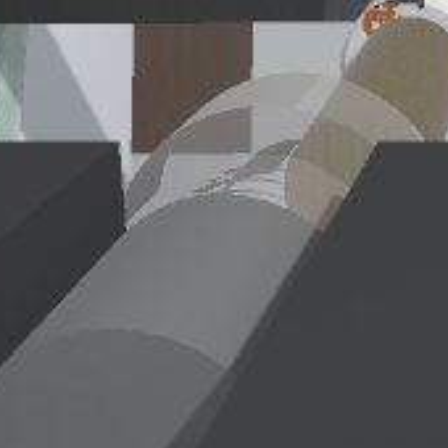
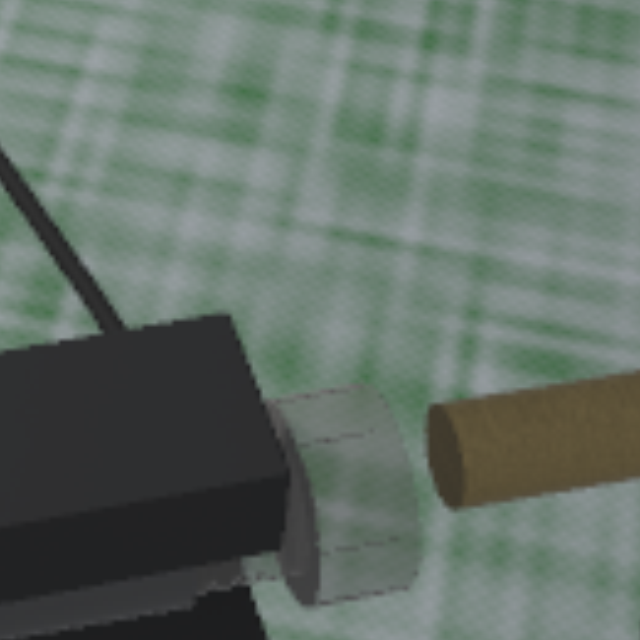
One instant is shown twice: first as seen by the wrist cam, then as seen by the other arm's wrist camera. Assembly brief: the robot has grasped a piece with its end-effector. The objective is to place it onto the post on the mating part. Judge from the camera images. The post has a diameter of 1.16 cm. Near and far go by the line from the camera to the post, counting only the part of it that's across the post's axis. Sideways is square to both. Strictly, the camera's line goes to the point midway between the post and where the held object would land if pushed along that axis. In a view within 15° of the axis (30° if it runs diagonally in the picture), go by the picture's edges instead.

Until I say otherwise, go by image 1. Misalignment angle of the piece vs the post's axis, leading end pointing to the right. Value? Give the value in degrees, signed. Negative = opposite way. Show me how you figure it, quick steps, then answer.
Leading end at [304, 213]
30 mm back along its center line: [202, 368]
If it were straight, that would be at [218, 369]
The difference has a component of 14.9 px to the left
At about 17.33 px/mm, that's 14.9 / 17.33 = 0.9 mm
Its rear end leans asin(0.9 / 30) = 2° that way, so its leading end points to the right
Final answer: 2
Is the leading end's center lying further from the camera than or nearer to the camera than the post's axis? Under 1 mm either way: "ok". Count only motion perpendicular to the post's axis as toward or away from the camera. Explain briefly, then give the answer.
Image 1: leading end at [304, 213], post at [355, 188]
Image 2: leading end at [385, 485], post at [444, 457]
Let g be the gap along the axis, d the offset away from image 1's camera, and s the offset to the right in image 1
s ≈ -2.7 mm
In image 1 it looks 3.3 mm out along the axis: 0.32 g + 0.95 d + 0.03 s = 3.3
In image 2 it looks 6.8 mm out along the axis: 0.95 g - 0.05 d - 0.32 s = 6.8
Solving: g = 6.3 mm, d = 1.4 mm
Final answer: Further
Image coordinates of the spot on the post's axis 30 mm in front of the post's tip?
[290, 326]
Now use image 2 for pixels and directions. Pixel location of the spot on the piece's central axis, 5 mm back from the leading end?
[341, 493]
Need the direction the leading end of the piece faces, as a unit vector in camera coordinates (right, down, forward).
[0.97, -0.15, 0.17]
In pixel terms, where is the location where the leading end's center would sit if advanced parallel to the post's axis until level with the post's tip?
[440, 475]
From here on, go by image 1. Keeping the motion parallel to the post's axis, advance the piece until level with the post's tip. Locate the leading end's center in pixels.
[317, 189]
